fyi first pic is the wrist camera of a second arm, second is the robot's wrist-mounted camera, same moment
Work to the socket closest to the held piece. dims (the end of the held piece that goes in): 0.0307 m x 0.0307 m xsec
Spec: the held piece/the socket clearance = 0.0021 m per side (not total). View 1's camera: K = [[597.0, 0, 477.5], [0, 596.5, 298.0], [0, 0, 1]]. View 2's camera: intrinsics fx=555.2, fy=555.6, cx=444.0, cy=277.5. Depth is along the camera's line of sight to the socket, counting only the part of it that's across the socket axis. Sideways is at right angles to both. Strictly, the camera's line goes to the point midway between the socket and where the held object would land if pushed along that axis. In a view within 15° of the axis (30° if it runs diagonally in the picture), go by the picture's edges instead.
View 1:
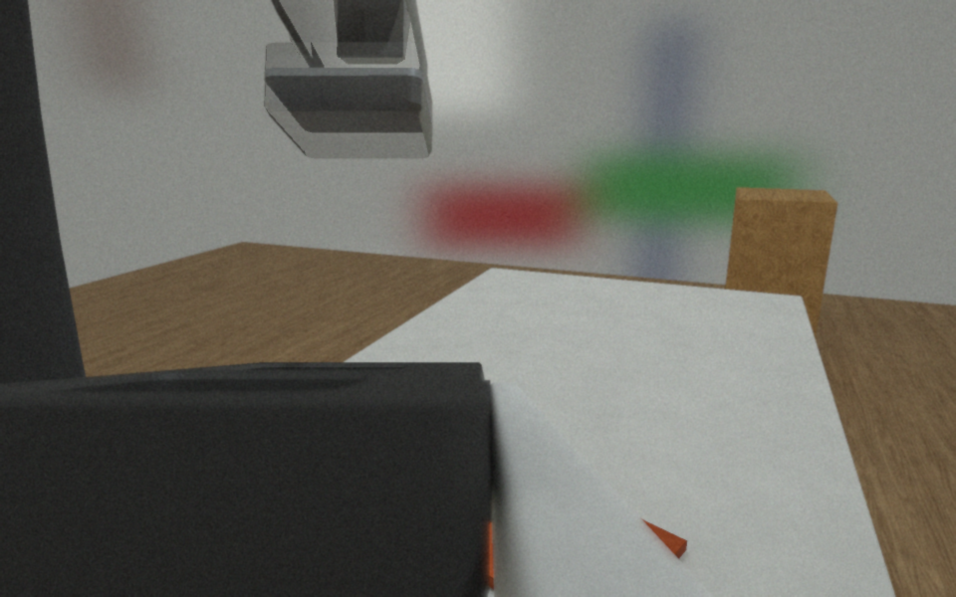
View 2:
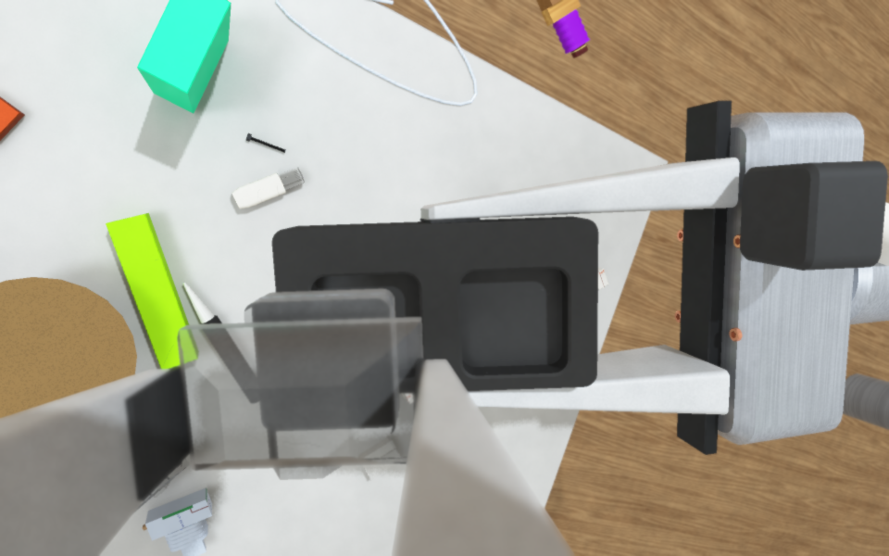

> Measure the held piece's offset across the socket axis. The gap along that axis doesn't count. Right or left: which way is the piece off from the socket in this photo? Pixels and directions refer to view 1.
It's off to the right.
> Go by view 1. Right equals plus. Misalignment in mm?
6.3 mm
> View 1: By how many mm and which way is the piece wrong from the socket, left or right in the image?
6.3 mm right
